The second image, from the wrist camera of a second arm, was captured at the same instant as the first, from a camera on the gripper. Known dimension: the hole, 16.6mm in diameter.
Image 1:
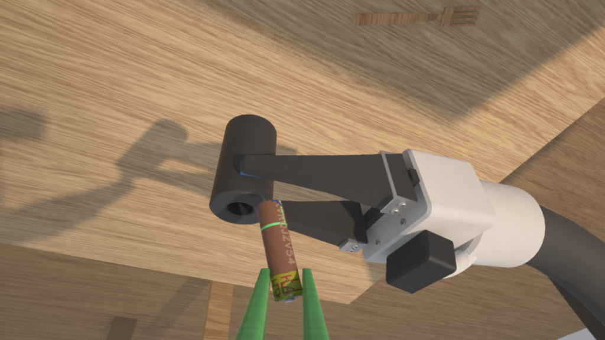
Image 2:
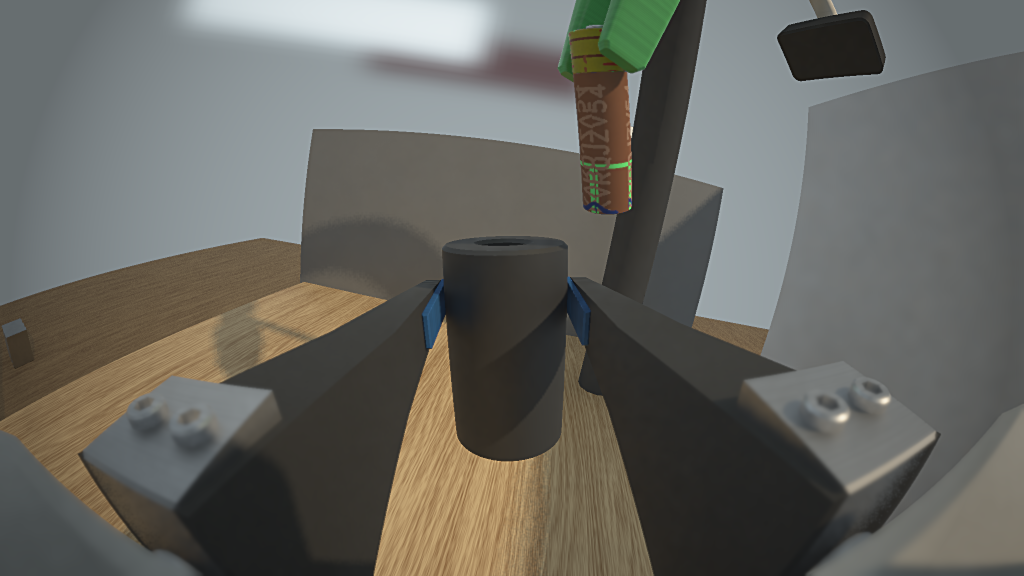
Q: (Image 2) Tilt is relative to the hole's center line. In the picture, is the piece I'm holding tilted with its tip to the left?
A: No

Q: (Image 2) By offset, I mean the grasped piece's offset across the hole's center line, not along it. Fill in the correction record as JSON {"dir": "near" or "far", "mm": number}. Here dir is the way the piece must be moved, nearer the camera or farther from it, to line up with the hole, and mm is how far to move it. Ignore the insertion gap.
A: {"dir": "far", "mm": 8}

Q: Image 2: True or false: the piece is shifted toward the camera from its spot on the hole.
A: True

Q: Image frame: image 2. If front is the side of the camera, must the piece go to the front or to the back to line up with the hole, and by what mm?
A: To the back, 8 mm.

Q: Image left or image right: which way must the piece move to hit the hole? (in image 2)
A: Image left

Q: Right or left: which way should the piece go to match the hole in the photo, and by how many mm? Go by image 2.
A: Left, 32 mm

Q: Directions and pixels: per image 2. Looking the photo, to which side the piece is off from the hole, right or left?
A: Right

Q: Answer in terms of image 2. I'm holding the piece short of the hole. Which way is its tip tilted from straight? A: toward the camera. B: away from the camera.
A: B

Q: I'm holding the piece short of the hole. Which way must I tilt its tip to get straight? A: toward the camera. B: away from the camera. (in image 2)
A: A

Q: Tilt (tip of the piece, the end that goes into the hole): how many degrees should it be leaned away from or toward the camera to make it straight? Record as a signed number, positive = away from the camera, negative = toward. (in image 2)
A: -18°
